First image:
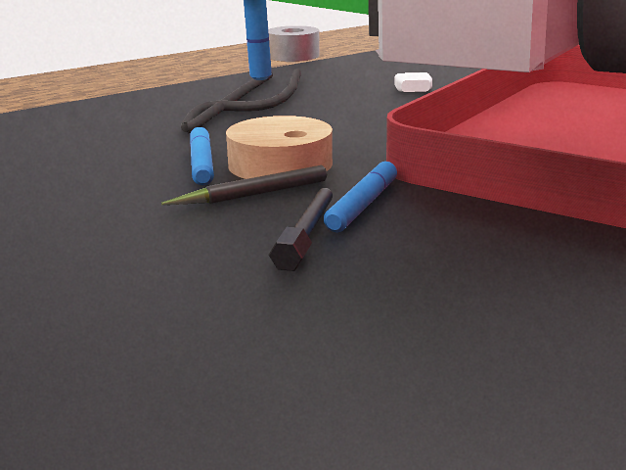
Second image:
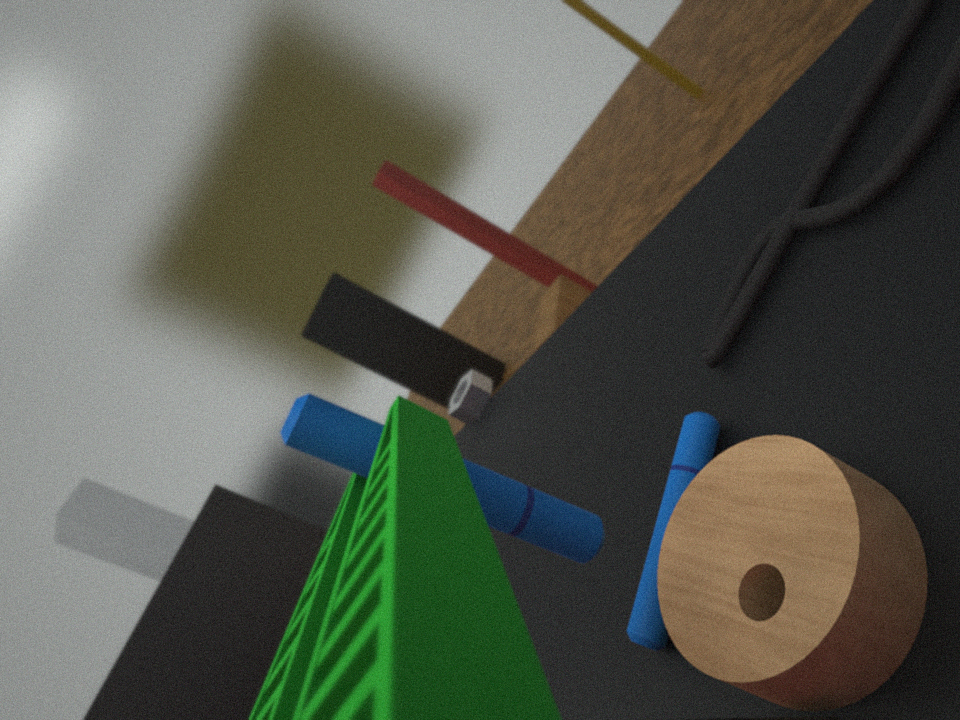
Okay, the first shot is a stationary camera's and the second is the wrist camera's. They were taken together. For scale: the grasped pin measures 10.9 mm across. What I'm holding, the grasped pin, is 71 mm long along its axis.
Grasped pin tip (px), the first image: (261, 78)
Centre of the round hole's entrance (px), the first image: (295, 134)
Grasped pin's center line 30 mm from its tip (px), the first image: (256, 17)
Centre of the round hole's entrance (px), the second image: (760, 591)
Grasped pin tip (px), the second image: (595, 541)
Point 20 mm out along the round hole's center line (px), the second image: (687, 556)
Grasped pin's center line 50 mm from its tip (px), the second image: (387, 455)
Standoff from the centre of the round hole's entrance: 30.7 mm
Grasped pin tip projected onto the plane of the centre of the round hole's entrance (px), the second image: (702, 591)
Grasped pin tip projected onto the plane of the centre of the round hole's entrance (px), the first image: (263, 137)
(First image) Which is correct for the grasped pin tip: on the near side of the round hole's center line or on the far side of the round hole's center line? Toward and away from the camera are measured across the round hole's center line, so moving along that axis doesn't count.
Near side
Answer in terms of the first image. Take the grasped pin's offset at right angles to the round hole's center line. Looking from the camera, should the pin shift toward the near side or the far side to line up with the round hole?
Far side
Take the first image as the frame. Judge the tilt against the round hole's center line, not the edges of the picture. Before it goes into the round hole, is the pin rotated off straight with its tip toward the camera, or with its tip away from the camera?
It's rotated with its tip away from the camera.
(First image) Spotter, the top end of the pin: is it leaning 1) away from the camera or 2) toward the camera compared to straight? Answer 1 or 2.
2
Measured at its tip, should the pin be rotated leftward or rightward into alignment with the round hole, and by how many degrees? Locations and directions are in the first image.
Leftward, 2°
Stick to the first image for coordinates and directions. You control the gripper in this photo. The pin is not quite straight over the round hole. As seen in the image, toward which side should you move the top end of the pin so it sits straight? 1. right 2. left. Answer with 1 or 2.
1
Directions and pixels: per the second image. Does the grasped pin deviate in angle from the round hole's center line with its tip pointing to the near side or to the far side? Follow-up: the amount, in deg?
Near side, 2 degrees
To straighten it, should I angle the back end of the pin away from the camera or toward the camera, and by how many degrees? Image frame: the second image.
Toward the camera, 2 degrees
